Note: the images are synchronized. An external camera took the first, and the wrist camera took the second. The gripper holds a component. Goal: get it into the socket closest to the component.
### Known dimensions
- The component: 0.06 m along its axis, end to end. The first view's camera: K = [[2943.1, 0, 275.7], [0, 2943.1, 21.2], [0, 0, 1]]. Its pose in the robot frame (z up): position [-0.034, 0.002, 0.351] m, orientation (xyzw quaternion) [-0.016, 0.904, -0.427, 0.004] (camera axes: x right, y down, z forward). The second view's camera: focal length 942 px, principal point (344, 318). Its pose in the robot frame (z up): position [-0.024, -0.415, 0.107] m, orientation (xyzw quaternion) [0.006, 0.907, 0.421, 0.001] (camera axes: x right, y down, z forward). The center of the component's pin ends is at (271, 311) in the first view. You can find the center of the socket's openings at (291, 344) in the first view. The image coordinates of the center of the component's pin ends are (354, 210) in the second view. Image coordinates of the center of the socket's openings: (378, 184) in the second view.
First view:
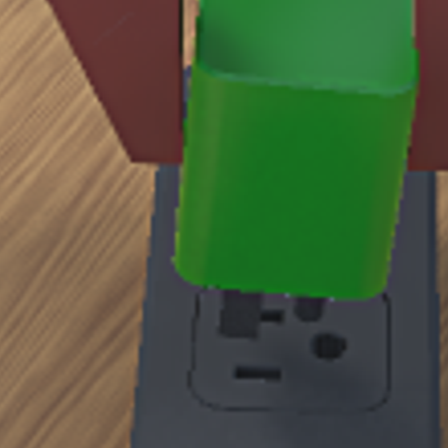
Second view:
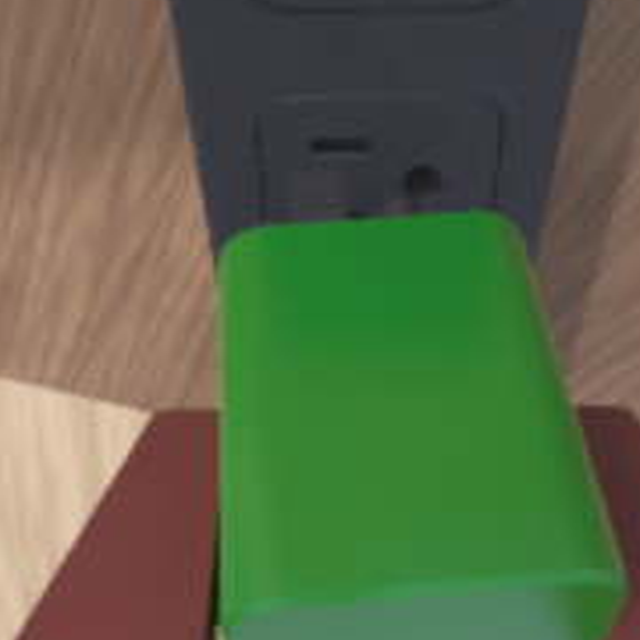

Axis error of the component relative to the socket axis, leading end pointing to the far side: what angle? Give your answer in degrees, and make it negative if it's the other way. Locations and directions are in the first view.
-1

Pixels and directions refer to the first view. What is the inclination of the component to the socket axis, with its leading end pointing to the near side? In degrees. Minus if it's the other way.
+1

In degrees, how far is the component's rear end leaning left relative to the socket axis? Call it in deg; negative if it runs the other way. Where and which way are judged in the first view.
-5
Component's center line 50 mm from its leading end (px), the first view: (302, 68)
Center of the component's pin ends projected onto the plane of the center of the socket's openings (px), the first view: (271, 338)
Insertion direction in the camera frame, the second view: [0.00, -0.76, 0.65]
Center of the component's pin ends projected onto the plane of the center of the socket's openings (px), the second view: (354, 178)
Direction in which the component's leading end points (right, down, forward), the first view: [-0.09, 0.78, 0.62]

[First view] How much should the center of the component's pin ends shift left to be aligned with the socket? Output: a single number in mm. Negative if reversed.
-3.3

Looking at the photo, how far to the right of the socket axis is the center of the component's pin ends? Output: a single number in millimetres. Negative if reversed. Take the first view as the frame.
-3.3
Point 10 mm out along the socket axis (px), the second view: (381, 237)

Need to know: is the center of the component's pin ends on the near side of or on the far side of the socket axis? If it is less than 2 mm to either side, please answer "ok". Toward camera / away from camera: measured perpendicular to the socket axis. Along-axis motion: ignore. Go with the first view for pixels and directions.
ok
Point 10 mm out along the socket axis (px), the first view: (292, 299)
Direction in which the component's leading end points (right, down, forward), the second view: [-0.09, -0.75, 0.66]
